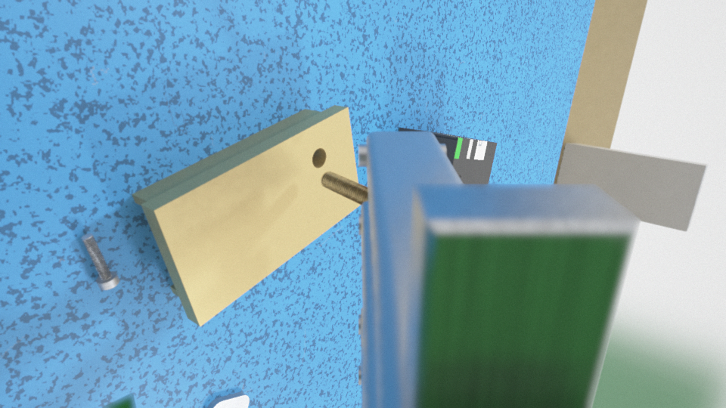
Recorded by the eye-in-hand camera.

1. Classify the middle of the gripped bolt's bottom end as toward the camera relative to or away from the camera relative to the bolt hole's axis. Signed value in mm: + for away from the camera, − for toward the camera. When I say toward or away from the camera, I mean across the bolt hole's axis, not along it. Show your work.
Tip at (327, 179), bolt hole at (319, 158)
Gap along the axis ≈ 10.4 mm
Pushed straight in, it lands at (305, 173)
Its miss has a component of 9.2 px toward the camera
Scale that way ≈ 1.88 px/mm
Offset = 9.2 / 1.88 = 4.9 mm
So: -4.9
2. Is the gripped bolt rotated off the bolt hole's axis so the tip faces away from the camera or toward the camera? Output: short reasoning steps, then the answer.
If it were straight, the gripped bolt would be seen about 50° from end-on
It's seen about 38° from end-on
Its back end leans 50 - 38 = 12° toward the camera, so its tip points away from the camera
So: away
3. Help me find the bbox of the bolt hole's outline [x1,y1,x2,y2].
[312, 148, 326, 168]
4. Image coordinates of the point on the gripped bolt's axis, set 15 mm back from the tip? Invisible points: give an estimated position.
(353, 191)
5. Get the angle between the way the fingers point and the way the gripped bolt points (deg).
37°
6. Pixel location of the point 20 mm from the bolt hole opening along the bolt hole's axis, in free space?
(362, 169)
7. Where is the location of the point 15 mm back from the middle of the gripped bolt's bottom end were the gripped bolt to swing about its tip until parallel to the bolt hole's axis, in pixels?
(361, 189)
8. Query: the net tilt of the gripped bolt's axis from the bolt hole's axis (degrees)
14°
